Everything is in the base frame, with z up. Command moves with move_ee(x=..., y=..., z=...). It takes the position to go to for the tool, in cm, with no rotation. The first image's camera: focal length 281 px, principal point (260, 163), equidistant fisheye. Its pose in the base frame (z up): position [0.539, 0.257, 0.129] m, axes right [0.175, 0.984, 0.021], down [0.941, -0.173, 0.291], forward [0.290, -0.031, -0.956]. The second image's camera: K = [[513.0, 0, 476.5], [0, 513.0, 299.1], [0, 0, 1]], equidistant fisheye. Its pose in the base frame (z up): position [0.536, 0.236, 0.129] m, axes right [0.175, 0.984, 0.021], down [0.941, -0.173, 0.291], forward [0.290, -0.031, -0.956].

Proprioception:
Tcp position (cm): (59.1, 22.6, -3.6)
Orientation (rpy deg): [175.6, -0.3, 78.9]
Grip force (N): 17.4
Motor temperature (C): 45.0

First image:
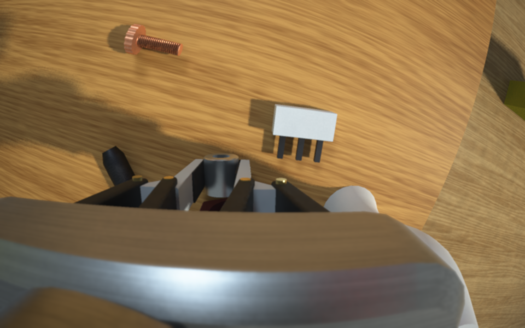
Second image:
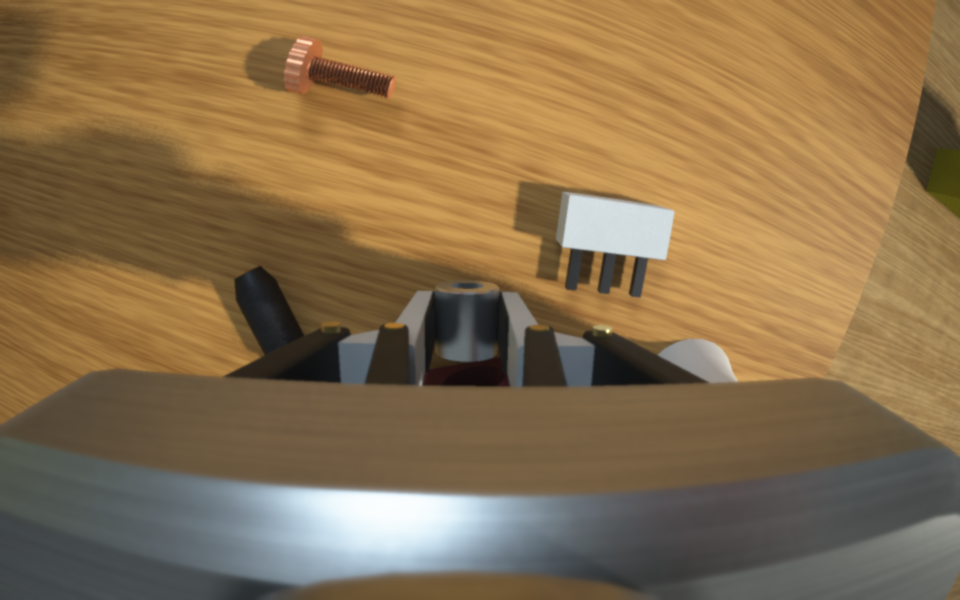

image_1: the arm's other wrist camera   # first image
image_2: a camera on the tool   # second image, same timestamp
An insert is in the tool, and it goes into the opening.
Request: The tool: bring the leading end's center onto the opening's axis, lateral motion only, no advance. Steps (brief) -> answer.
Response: Now at (59.1, 22.6, -3.6)
Move by (0.0, 0.1, 0.2)
x: 59.1 + 0.0 = 59.1
y: 22.6 + 0.1 = 22.7
z: -3.6 + 0.2 = -3.4
So: move_ee(x=59.1, y=22.7, z=-3.4)
